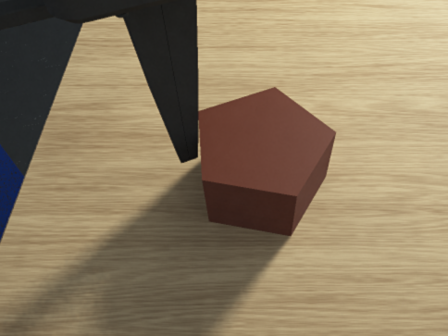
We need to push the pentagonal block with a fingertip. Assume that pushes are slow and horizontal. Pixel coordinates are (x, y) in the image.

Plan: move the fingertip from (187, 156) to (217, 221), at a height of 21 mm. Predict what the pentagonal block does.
It slides, and turns counterclockwise by about 15° (seen from above).
